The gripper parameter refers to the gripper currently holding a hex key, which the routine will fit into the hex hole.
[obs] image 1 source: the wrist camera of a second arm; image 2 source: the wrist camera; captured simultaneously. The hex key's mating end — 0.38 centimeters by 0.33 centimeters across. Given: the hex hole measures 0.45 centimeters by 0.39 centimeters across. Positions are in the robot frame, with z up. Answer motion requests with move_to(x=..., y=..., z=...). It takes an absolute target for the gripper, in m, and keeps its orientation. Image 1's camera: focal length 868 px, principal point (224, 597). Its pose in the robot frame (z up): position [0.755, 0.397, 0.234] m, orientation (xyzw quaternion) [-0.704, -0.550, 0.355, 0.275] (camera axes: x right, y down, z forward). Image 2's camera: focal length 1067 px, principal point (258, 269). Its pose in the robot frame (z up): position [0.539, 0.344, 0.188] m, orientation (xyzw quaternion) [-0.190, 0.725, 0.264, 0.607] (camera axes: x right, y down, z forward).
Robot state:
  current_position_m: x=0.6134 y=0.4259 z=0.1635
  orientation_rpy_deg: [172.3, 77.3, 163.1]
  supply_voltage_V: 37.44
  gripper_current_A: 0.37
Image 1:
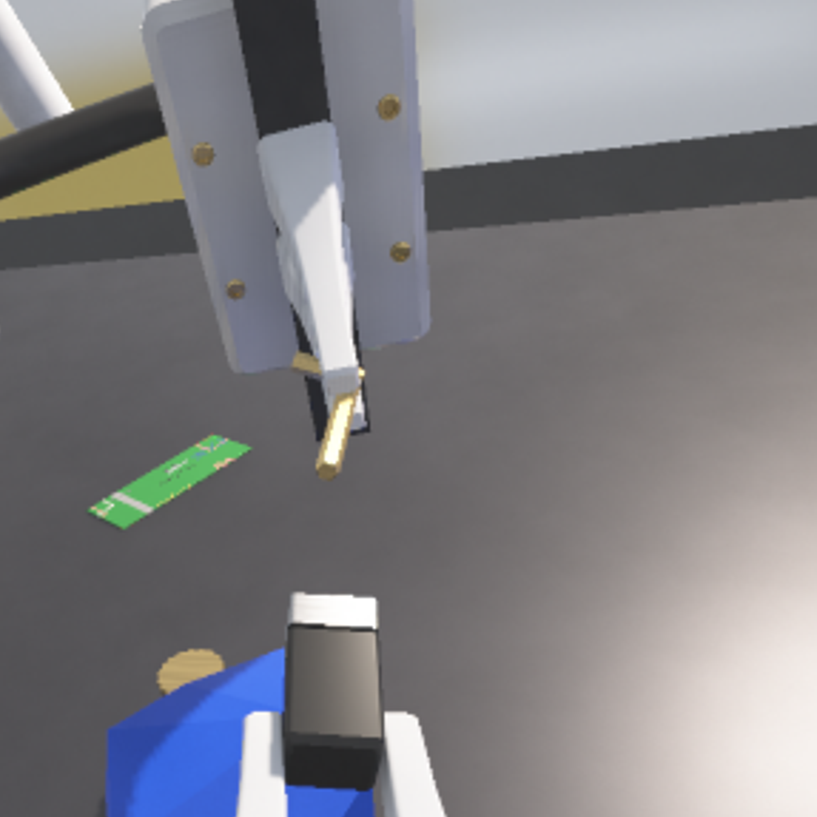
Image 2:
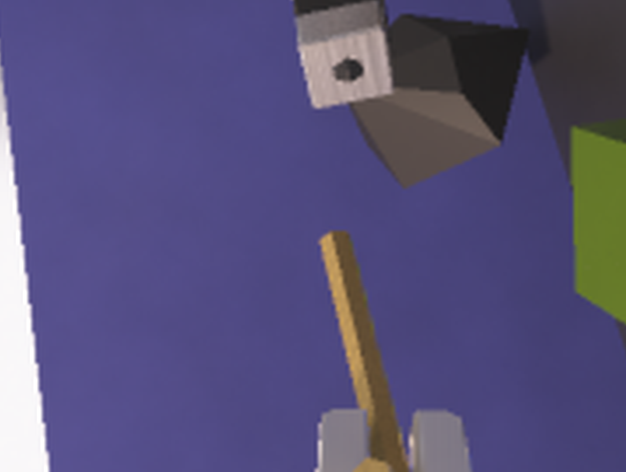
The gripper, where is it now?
x=0.6134 y=0.4259 z=0.1635
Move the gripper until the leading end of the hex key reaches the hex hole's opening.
move_to(x=0.6395, y=0.4188, z=0.1551)
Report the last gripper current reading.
0.37 A
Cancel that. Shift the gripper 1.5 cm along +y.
move_to(x=0.6134, y=0.4409, z=0.1635)
